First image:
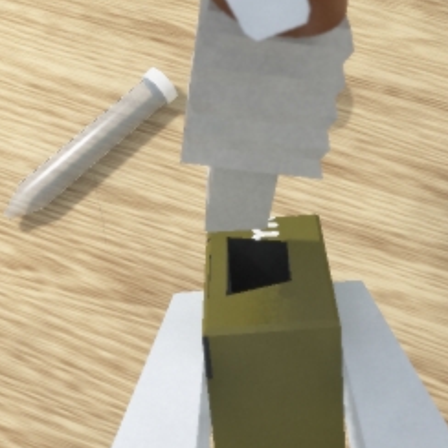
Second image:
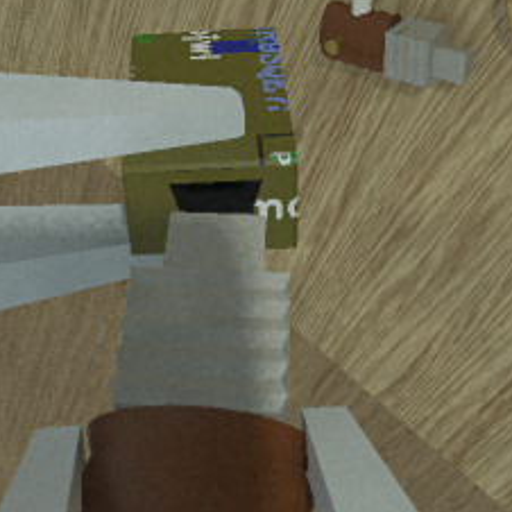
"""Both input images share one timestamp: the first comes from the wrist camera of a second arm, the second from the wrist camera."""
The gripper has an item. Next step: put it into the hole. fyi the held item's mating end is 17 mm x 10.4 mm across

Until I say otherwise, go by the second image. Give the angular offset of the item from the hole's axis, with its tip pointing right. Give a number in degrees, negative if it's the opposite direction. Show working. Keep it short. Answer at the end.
Tip at [219, 230]
30 mm back along its center line: [205, 377]
If it were straight, that would be at [226, 351]
The difference has a component of 22.4 px left
At about 6.32 px/mm, that's 22.4 / 6.32 = 3.5 mm
Its back end leans asin(3.5 / 30) = 7° that way, so its tip points right
=> 7
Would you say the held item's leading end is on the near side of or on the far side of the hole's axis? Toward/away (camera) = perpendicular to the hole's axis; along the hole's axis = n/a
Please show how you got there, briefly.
The second image: tip at [219, 230], hole at [216, 205]
The first image: tip at [235, 205], hole at [257, 262]
Let g be the gap along the axis, d the offset away from the second image's camera, and s the offset to the right in the second image
s ≈ 0.3 mm
In the second image it looks 4.7 mm out along the axis: 0.61 g + 0.8 d = 4.7
In the first image it looks 9.9 mm out along the axis: 0.82 g + 0.57 s = 9.9
Solving: g = 11.9 mm, d = -3.2 mm
=> near side
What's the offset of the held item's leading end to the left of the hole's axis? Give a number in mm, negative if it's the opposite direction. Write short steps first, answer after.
Tip at [219, 230], hole at [216, 205]
Gap along the axis ≈ 11.8 mm
Pushed straight in, it lands at [217, 192]
Its miss has a component of 1.5 px right
Scale that way ≈ 5.21 px/mm
Offset = 1.5 / 5.21 = 0.3 mm
=> -0.3
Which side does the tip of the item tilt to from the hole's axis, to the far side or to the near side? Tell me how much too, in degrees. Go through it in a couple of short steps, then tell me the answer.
If it were straight, the item would be seen about 39° from end-on
It's seen about 52° from end-on
Its back end leans 52 - 39 = 13° to the far side, so its tip points to the near side
=> near side, 13 degrees
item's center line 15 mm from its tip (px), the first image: [249, 132]
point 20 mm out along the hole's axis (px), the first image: [250, 162]
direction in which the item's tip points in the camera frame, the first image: [-0.15, 0.87, 0.46]
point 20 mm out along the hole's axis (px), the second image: [220, 273]
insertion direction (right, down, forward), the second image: [0.01, -0.56, 0.83]
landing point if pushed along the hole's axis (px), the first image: [240, 262]
